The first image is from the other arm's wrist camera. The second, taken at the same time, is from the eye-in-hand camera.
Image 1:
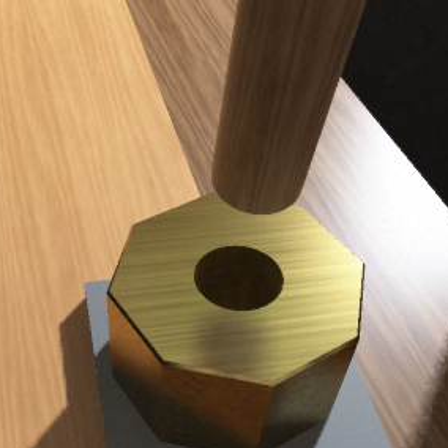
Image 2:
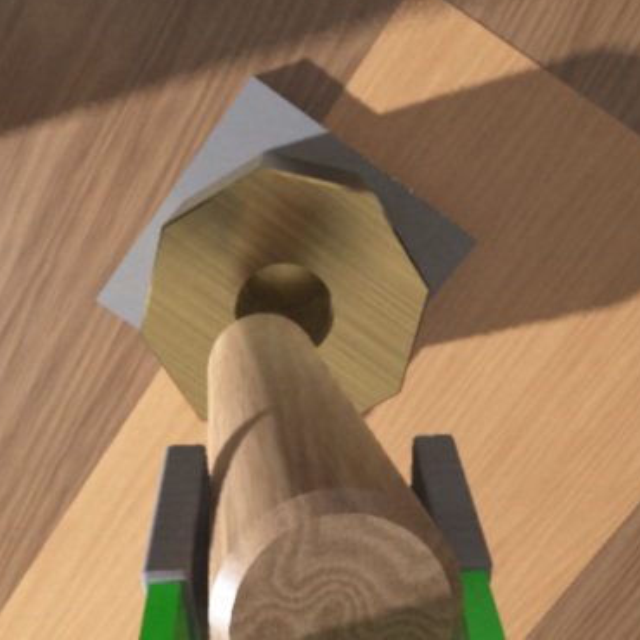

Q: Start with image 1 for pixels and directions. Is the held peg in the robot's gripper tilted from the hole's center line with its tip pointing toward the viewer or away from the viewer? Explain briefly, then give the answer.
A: Tip at (256, 182)
50 mm back along its center line: (289, 44)
If it were straight, that would be at (281, 21)
The difference has a component of 17.8 px toward the viewer
At about 2.03 px/mm, that's 17.8 / 2.03 = 8.8 mm
Its rear end leans asin(8.8 / 50) = 10° that way, so its tip points away from the viewer
=> away

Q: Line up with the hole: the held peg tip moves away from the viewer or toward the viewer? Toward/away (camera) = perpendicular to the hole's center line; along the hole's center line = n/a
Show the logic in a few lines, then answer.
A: Image 1: tip at (256, 182), hole at (238, 277)
Image 2: tip at (262, 365), hole at (284, 312)
Let g be the gap along the axis, d the offset away from image 1's camera, and s the offset to the right in image 1
s ≈ 0.9 mm
In image 1 it looks 29.9 mm out along the axis: 0.7 g + 0.71 d = 29.9
In image 2 it looks -5.7 mm across the axis (right is positive): -0.82 d - 0.57 s = -5.7
Solving: g = 36.3 mm, d = 6.3 mm
=> toward
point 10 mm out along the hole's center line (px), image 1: (241, 256)
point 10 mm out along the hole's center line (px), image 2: (284, 322)
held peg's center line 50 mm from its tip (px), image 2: (282, 429)
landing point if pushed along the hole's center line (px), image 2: (266, 320)
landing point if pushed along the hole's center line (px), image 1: (243, 264)

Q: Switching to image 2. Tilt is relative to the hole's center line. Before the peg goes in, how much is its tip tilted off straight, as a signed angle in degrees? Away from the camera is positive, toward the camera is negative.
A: +9°

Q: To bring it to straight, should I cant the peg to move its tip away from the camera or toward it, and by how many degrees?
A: Tip toward the camera, 9°

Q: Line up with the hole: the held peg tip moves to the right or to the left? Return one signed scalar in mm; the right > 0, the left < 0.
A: 5.6

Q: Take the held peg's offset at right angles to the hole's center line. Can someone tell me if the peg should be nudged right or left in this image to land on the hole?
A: It should be nudged right.

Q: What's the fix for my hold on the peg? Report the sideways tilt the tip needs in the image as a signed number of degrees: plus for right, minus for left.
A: 6°

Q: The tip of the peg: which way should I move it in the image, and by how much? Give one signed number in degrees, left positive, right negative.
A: -6°
